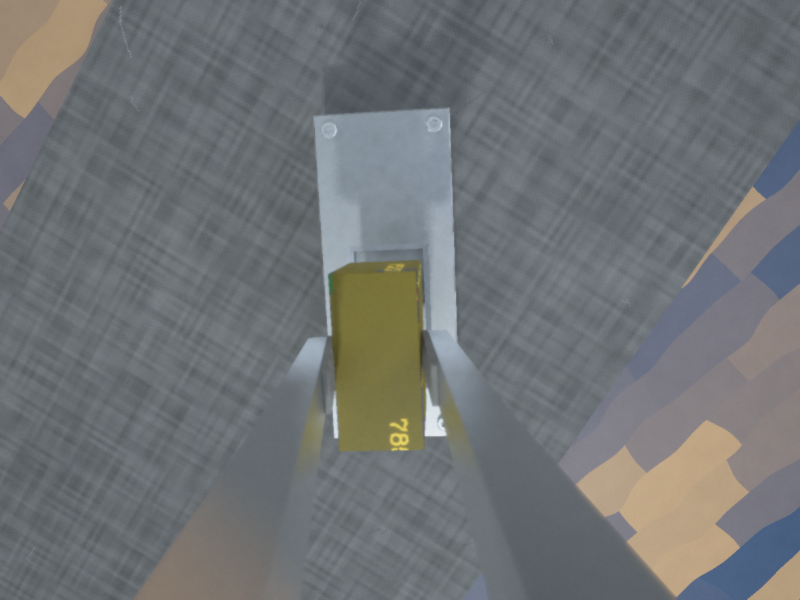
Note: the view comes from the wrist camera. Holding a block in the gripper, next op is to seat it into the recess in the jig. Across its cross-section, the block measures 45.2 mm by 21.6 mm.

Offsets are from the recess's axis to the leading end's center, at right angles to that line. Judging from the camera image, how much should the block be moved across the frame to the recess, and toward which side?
1.3 mm toward the left
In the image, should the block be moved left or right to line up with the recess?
Left
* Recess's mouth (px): [391, 318]
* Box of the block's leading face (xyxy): [350, 259, 426, 404]
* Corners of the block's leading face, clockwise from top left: [350, 262], [420, 259], [426, 403], [358, 404]
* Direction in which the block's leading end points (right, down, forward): [0.06, -0.14, 0.99]
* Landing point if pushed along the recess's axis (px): [394, 319]
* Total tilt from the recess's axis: 0°
